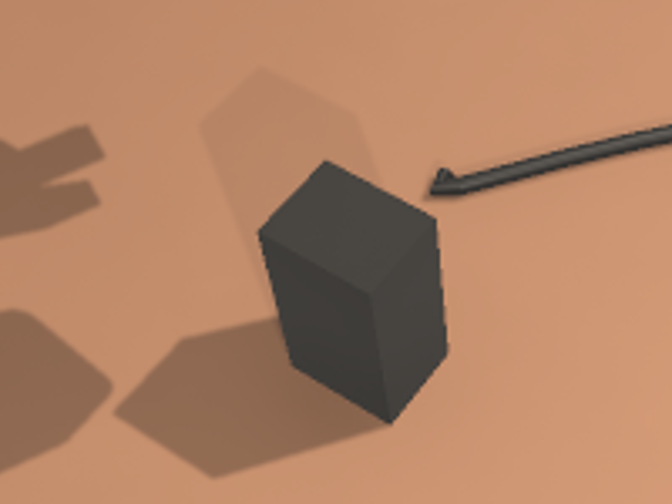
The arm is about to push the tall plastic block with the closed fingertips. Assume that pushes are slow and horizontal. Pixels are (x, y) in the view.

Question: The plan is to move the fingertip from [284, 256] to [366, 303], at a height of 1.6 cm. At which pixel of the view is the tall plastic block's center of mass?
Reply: [359, 296]

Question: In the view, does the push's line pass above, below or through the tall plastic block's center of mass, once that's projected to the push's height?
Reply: Above it

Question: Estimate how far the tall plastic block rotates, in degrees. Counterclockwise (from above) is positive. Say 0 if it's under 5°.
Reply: -23
